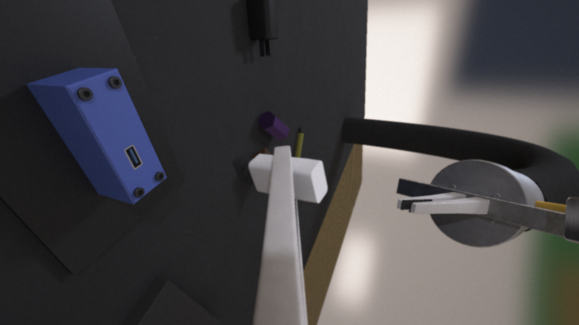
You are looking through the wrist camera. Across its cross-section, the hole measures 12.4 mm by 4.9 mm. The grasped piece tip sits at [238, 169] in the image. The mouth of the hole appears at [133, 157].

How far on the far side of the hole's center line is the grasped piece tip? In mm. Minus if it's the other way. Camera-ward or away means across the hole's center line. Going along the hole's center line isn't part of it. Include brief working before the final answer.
Tip at [238, 169], hole at [133, 157]
Gap along the axis ≈ 74.0 mm
Pushed straight in, it lands at [129, 149]
Its miss has a component of 6.0 px toward the camera
Scale that way ≈ 1.61 px/mm
Offset = 6.0 / 1.61 = 3.7 mm
So: -3.7
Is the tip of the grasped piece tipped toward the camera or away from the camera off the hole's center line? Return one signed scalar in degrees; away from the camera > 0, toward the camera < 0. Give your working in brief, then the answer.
If it were straight, the grasped piece would be seen about 57° from end-on
It's seen about 46° from end-on
Its tail end leans 57 - 46 = 11° toward the camera, so its tip points away from the camera
So: 11
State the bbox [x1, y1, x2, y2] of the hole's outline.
[125, 145, 141, 168]
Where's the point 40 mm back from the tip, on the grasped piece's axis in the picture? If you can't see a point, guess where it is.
[315, 181]
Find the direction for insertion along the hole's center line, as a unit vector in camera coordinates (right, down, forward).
[-0.91, -0.15, 0.39]
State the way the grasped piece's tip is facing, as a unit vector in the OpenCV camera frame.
[-0.83, -0.10, 0.55]
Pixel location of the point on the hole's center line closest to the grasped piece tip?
[241, 178]
